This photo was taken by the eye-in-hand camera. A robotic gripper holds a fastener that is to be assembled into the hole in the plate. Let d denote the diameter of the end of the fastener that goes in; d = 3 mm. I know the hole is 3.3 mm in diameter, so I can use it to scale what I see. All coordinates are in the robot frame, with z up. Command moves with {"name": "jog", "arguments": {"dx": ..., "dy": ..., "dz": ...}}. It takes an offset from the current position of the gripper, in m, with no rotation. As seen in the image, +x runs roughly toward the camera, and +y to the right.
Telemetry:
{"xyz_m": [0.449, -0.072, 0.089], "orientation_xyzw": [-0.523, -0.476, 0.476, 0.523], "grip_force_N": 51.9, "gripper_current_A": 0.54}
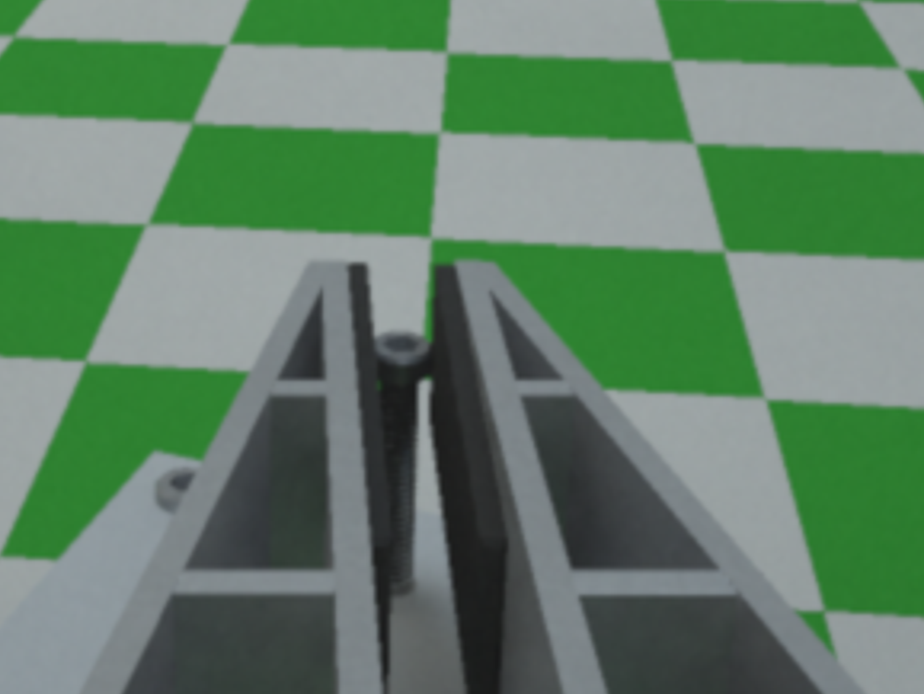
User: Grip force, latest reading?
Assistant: 51.9 N
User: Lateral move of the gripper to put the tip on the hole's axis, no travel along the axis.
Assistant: {"name": "jog", "arguments": {"dx": -0.001, "dy": 0.000, "dz": 0.000}}
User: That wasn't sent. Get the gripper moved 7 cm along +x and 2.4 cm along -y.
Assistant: {"name": "jog", "arguments": {"dx": 0.070, "dy": -0.024, "dz": 0.000}}
